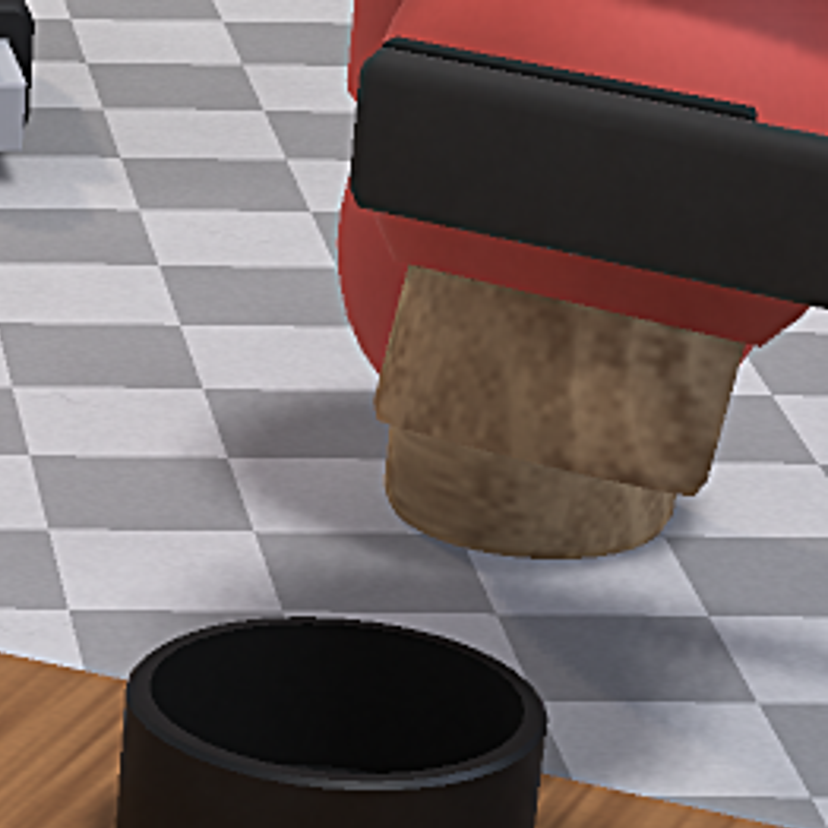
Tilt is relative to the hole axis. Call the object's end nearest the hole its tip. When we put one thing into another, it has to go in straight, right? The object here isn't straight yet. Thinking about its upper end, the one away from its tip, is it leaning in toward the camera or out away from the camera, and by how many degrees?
Out away from the camera, 18 degrees.
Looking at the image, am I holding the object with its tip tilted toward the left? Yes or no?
Yes
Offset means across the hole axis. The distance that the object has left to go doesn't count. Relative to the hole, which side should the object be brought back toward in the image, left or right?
Left
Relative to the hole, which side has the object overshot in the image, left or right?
Right
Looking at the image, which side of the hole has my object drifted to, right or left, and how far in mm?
Right, 11 mm
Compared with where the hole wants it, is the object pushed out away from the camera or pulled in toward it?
Pushed out
